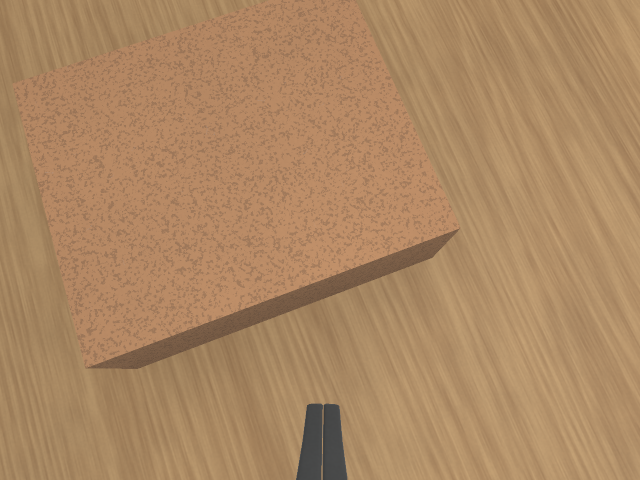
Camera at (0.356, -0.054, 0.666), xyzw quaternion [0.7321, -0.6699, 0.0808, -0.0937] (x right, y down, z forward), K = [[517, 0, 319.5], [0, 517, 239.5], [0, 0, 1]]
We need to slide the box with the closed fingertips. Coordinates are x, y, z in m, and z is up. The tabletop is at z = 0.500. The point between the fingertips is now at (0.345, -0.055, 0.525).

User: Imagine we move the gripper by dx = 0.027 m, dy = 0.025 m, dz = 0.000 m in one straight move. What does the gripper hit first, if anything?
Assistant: The box

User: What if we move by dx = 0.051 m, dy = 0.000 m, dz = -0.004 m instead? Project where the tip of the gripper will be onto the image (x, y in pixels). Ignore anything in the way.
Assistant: (338, 231)

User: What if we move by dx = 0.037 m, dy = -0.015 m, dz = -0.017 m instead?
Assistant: (381, 288)
